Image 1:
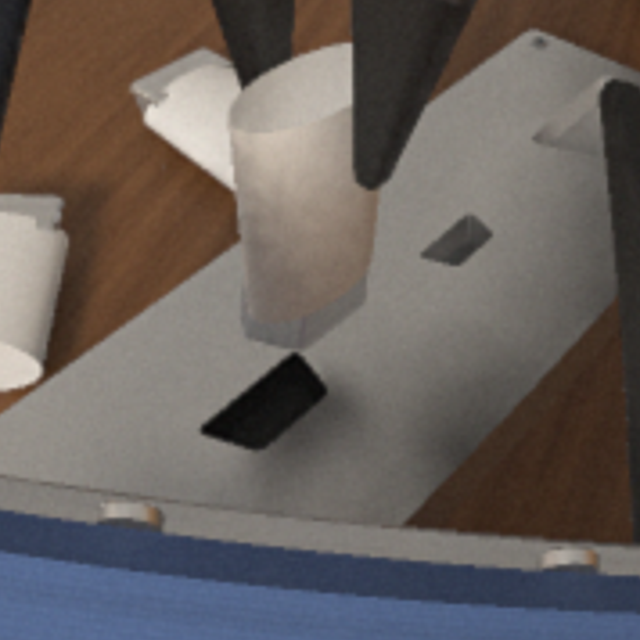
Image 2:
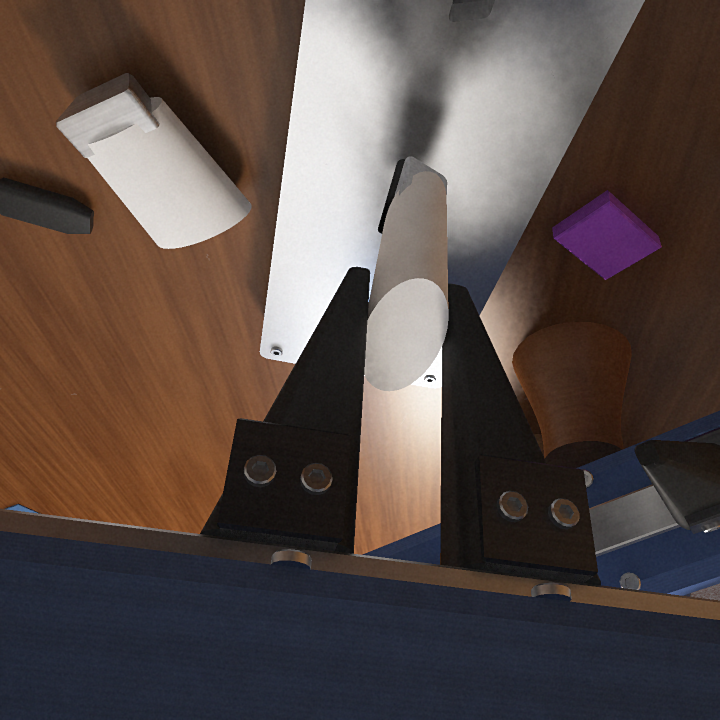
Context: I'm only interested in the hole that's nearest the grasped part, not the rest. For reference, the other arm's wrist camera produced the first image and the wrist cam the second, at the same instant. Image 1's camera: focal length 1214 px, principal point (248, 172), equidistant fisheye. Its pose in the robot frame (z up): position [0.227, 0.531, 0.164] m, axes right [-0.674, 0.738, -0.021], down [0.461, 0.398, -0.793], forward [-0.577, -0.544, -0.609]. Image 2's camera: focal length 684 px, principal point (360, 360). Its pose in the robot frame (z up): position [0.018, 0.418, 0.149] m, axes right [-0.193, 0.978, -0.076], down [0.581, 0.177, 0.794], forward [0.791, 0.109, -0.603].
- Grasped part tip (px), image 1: (311, 314)
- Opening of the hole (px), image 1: (271, 405)
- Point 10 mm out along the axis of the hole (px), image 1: (270, 363)
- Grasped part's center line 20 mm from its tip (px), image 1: (313, 214)
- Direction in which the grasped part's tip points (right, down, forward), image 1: [0.02, 0.83, 0.55]
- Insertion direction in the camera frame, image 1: [0.02, 0.79, 0.61]
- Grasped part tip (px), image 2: (415, 202)
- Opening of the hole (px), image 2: (408, 201)
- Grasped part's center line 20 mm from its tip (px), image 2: (410, 260)
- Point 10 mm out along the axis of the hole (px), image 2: (406, 228)
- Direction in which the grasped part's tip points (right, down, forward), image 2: [0.11, -0.75, 0.65]
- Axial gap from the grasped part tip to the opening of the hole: 12.7 mm
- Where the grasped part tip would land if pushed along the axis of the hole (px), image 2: (417, 167)
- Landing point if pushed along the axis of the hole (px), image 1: (310, 368)
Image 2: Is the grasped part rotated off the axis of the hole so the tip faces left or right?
Right
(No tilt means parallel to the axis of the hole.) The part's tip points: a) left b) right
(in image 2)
b
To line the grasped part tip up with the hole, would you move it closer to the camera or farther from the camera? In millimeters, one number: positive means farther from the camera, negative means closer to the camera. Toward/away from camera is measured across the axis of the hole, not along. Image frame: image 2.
10.6
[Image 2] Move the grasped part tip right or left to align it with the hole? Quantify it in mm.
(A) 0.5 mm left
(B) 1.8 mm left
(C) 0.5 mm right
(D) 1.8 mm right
B
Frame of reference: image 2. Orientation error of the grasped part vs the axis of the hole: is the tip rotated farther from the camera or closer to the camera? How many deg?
3° farther
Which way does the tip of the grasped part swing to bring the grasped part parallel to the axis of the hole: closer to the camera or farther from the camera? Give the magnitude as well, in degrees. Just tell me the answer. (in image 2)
3° closer
